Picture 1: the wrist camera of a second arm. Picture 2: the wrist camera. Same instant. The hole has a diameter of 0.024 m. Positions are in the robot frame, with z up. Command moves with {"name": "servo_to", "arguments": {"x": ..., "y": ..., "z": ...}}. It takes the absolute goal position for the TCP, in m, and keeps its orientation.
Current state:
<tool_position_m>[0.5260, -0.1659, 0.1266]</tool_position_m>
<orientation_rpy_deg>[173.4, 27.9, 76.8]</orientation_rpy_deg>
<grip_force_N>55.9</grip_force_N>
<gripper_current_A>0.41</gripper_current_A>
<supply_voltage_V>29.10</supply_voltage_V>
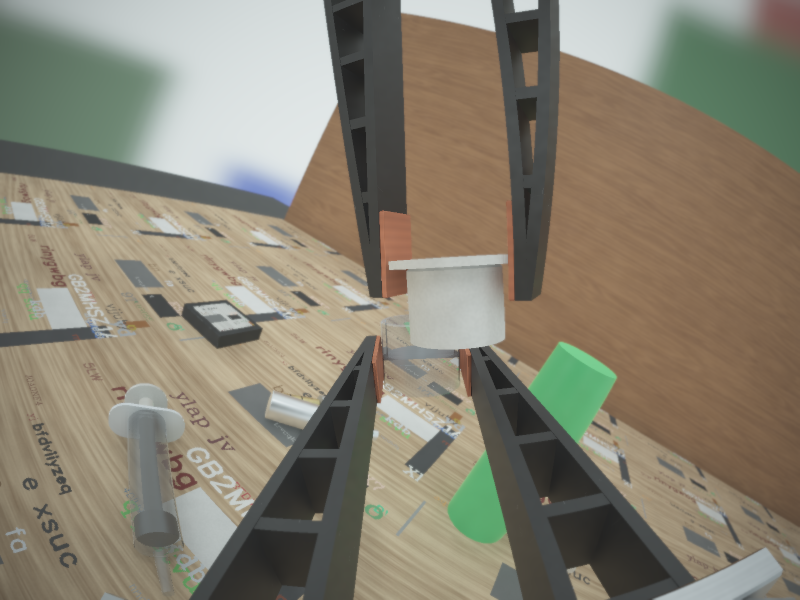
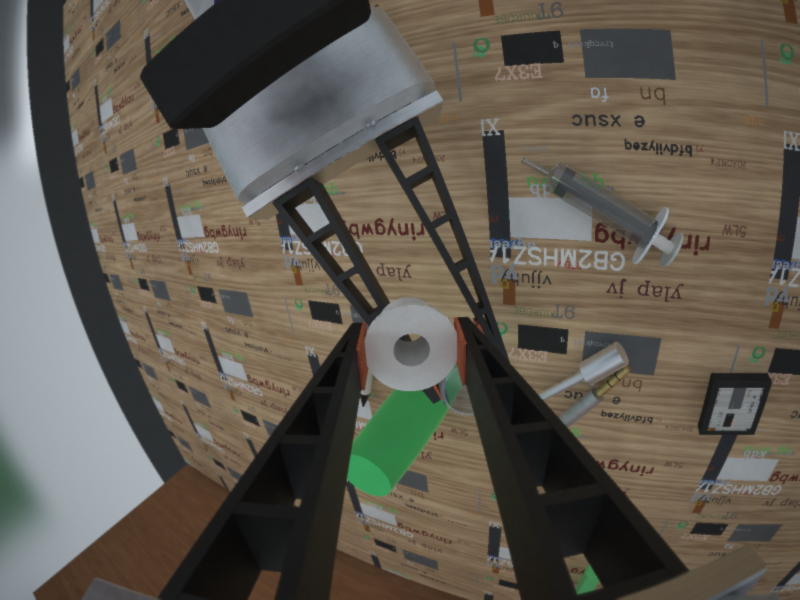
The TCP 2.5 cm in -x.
{"name": "servo_to", "arguments": {"x": 0.5010, "y": -0.1659, "z": 0.1266}}
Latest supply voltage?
29.10 V
